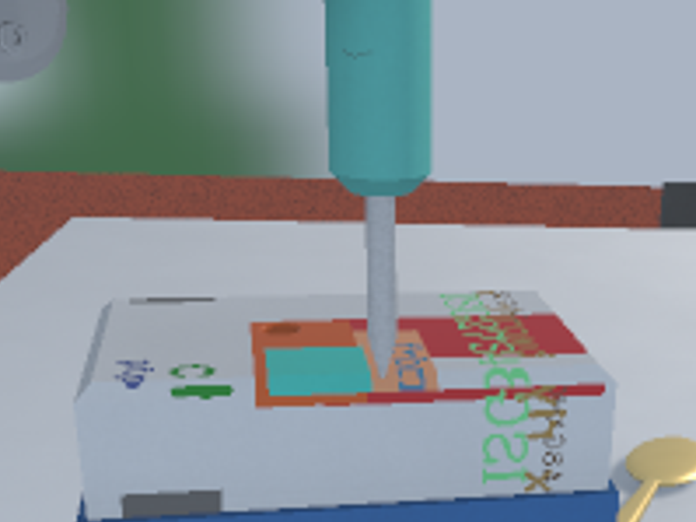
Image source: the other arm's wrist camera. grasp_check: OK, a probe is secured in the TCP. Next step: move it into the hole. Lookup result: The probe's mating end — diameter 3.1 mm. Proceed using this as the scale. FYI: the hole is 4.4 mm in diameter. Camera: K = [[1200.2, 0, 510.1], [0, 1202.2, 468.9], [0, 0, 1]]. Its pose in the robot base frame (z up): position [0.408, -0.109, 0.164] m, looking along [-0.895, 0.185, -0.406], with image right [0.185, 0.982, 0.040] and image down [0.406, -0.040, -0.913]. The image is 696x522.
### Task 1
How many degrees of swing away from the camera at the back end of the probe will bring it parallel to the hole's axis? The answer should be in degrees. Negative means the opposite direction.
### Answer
-2
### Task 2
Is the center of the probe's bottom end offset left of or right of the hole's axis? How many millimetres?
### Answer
11.6 mm right
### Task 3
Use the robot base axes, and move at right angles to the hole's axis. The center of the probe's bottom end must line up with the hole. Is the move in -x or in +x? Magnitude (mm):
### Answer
20.8 mm -x
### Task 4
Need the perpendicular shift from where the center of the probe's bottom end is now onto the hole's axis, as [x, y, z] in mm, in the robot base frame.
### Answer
[-20.8, -10.7, 0.0]
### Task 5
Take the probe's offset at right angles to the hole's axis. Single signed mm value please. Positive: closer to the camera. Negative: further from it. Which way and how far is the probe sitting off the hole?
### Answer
20.4
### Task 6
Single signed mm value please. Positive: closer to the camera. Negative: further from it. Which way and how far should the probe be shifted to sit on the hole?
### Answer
-20.4
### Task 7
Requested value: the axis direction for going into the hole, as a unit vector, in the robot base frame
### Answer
[0.00, 0.00, -1.00]
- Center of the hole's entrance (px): (280, 328)
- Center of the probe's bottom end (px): (382, 378)
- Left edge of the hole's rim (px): (262, 328)
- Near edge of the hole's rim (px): (280, 334)
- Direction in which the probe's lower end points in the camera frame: [-0.03, 0.92, 0.38]
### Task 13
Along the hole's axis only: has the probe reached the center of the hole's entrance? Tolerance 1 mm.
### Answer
Yes
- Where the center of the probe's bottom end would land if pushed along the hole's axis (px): (382, 384)
